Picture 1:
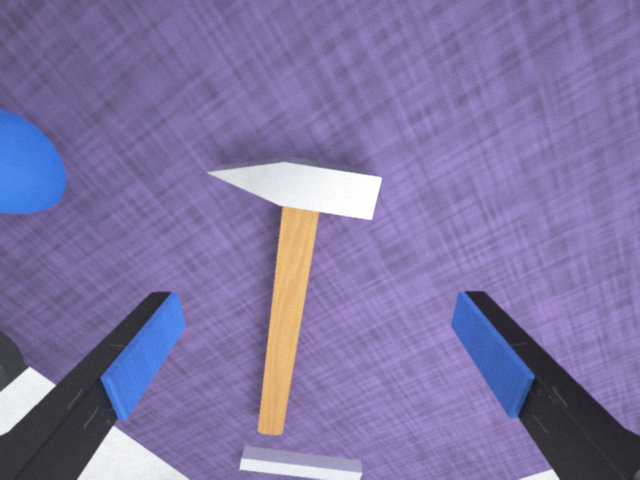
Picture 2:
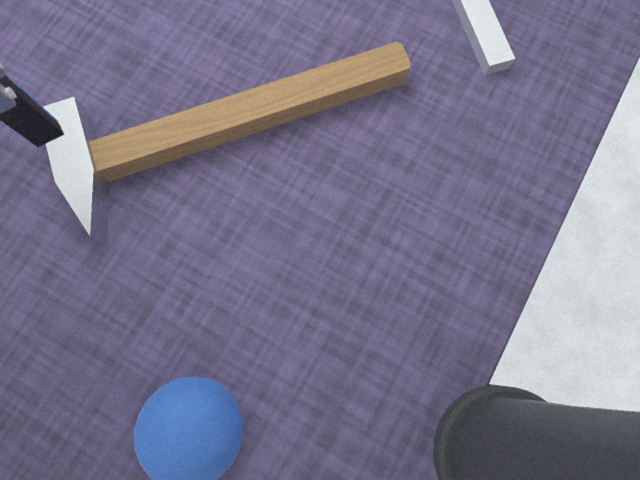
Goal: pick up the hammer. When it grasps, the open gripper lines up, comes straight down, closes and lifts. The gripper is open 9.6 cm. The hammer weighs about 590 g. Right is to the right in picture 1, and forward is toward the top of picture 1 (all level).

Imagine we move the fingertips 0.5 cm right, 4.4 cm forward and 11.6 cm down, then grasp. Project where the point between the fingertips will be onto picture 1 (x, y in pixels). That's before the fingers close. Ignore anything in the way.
[325, 146]

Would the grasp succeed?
No

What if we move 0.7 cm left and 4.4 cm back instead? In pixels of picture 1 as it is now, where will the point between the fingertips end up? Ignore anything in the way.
[301, 395]
